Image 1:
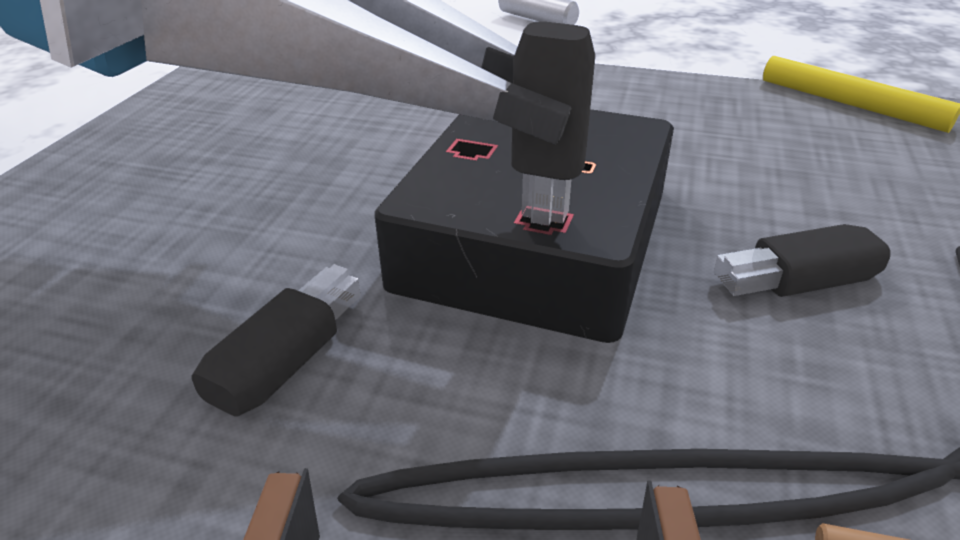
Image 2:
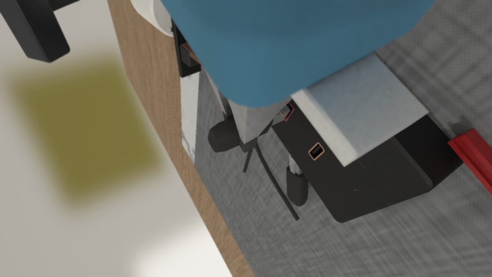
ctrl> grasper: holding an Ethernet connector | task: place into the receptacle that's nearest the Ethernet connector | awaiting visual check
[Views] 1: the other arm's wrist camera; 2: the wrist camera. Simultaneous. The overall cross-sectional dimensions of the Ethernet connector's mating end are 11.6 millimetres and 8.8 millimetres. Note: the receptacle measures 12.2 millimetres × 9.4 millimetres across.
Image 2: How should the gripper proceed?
It's lined up and straight, so push it straight in.
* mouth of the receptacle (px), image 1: (544, 218)
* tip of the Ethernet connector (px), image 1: (545, 213)
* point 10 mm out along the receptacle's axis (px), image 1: (545, 187)
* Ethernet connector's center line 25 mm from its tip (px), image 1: (550, 131)
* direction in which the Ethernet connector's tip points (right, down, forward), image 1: [0.00, 0.79, 0.61]
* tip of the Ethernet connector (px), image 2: (284, 111)
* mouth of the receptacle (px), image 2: (286, 110)
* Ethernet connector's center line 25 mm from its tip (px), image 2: (251, 125)
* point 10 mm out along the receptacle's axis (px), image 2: (273, 115)
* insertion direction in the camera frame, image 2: [0.83, -0.37, 0.42]
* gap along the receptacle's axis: 1.5 mm
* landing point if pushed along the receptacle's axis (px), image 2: (286, 110)
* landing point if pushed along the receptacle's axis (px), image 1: (544, 218)
